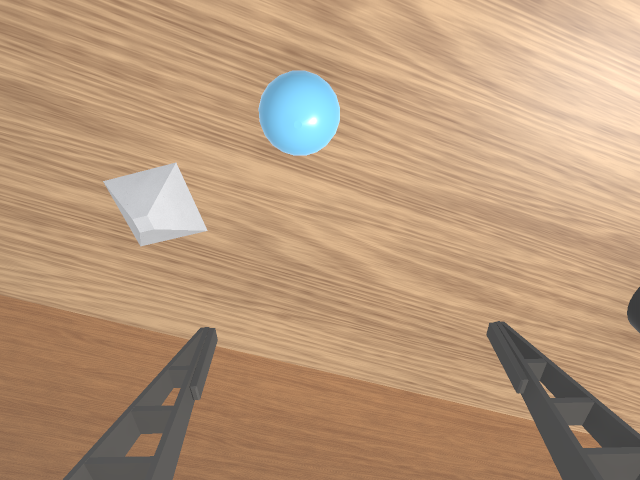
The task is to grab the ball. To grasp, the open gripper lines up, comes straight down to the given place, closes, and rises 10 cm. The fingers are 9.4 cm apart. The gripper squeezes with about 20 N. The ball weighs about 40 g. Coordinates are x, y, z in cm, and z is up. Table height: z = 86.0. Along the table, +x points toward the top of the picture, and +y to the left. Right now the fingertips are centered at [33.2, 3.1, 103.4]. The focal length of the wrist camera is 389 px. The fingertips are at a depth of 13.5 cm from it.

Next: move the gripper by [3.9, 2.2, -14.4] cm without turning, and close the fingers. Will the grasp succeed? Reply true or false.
true
